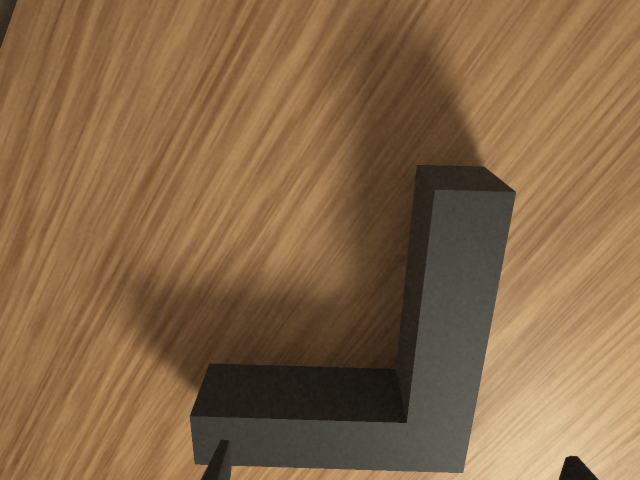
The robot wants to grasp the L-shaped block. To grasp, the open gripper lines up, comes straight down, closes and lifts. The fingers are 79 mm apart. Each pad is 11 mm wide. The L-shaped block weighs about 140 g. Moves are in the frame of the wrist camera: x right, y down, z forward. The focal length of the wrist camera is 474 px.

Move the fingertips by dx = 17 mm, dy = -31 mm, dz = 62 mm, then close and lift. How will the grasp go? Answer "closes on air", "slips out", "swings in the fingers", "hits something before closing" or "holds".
holds
